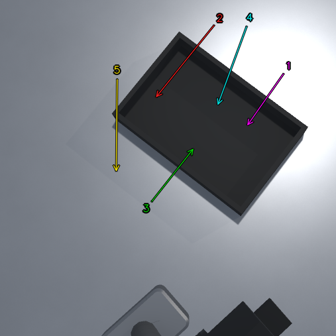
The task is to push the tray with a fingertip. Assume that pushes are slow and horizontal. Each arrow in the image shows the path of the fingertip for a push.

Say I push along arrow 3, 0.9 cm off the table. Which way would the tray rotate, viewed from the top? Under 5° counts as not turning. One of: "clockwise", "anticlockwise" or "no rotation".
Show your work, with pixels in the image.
The push goes from (151, 201) to (192, 149).
In the image, it goes mostly up.
The center of mass is at (209, 124).
The push's line passes through the center of mass.
Pushing up, through the center of mass, slides it with almost no turn.
Answer: no rotation
